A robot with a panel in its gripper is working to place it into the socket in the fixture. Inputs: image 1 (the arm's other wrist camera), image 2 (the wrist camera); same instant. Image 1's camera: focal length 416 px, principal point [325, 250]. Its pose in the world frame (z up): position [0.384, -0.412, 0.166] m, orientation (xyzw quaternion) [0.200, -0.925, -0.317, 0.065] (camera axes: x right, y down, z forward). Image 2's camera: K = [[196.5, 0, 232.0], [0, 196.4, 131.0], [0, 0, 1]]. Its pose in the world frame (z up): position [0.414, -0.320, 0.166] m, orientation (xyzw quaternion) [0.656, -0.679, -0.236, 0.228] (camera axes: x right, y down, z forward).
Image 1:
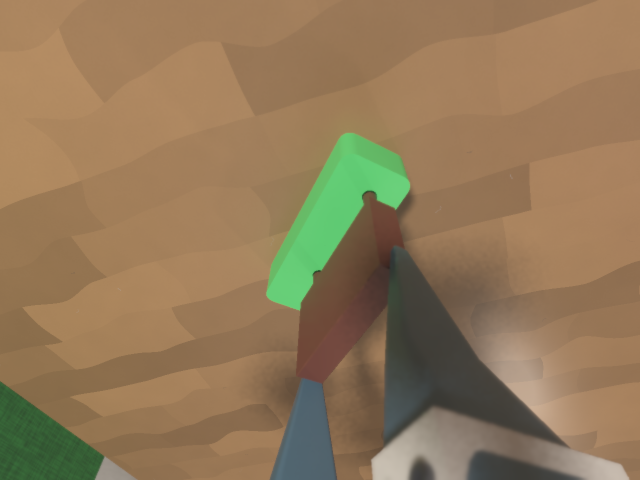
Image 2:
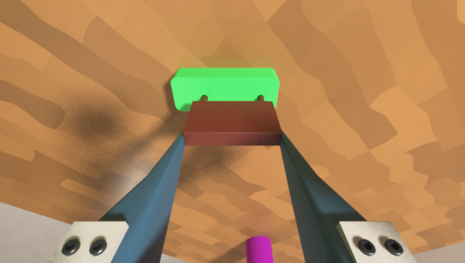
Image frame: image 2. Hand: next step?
It's lined up and straight, so guide it straight in.
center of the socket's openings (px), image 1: [342, 238]
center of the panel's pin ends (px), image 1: [342, 239]
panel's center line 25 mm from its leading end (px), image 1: [344, 277]
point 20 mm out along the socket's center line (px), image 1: [343, 268]
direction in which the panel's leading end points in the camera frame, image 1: [0.00, -0.62, 0.79]
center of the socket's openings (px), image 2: [232, 98]
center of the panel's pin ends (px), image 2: [232, 98]
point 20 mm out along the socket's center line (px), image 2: [232, 111]
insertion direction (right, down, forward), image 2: [0.00, -0.62, 0.78]
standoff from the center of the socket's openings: 0.3 mm
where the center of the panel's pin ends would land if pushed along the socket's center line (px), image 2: [232, 98]
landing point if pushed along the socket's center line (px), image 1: [342, 238]

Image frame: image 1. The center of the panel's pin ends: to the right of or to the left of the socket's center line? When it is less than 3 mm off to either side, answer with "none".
none
